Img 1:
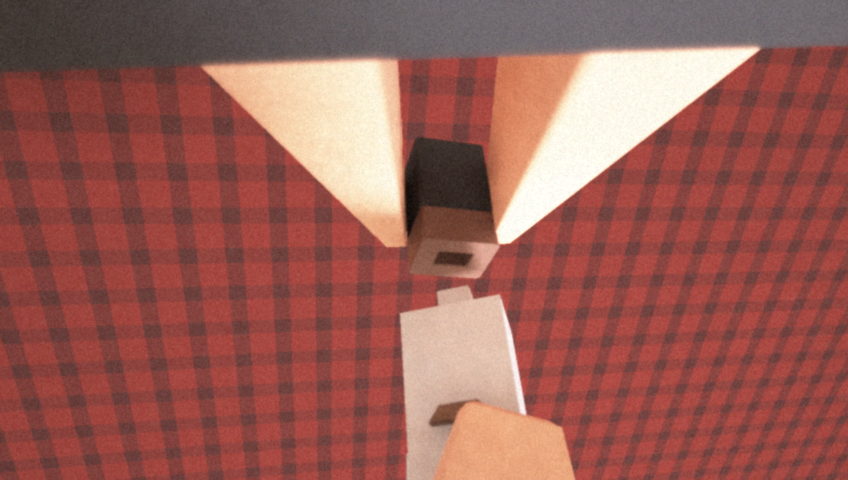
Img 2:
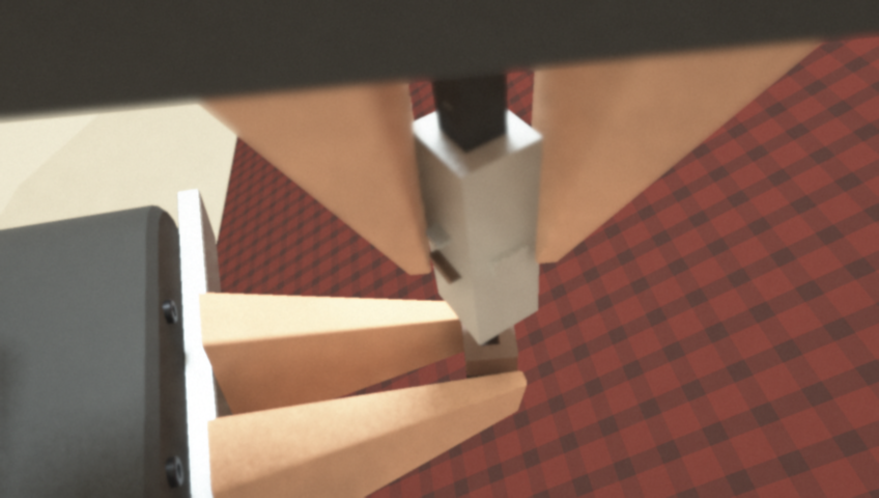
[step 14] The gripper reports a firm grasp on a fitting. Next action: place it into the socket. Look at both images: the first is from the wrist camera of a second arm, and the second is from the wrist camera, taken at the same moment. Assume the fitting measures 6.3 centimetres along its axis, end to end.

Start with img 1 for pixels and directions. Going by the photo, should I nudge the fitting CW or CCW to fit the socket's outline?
Nudge it 28° CW.
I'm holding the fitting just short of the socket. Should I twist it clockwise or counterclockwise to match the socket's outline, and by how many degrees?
Clockwise, 28 degrees.
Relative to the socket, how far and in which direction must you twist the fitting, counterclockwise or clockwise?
Twist it 28° clockwise.
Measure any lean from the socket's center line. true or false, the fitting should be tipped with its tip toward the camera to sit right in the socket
true
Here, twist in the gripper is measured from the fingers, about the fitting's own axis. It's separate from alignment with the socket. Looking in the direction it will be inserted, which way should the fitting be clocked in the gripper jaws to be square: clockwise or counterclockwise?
Clockwise
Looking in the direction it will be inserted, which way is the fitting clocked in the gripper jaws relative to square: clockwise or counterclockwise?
Counterclockwise
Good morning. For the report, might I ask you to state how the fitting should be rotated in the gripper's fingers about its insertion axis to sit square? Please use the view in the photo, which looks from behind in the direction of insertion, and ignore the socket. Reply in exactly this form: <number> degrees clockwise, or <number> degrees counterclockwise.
28 degrees clockwise
